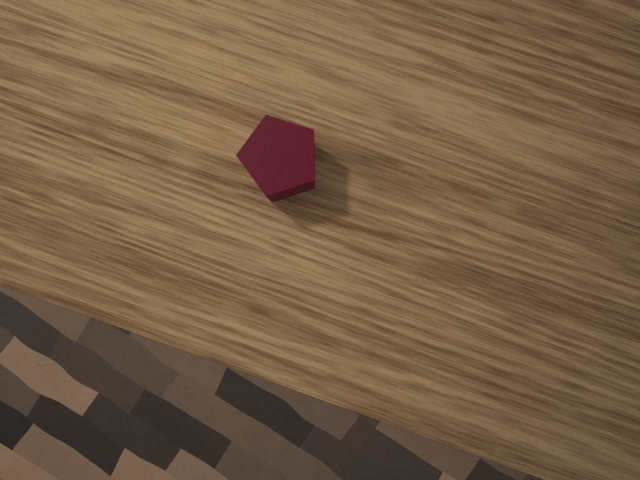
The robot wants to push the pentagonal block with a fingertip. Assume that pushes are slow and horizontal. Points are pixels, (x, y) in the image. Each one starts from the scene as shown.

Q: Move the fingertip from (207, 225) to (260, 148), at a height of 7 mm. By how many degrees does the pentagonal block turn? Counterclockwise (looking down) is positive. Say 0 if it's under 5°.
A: -35

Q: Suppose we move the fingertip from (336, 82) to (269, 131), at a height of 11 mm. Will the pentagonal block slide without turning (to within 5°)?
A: No.

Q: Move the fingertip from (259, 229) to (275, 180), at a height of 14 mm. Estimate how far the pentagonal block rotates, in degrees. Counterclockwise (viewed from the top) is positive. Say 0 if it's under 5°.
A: 0

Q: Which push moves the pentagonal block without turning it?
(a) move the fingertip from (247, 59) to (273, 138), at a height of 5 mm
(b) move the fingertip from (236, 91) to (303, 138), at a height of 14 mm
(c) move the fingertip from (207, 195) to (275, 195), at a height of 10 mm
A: (a)

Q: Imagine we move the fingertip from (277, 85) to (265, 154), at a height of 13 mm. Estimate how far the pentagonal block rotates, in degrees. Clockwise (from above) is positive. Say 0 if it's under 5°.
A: -38

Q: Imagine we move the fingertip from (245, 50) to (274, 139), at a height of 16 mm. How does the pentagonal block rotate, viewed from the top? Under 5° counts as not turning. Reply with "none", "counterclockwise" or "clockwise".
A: none
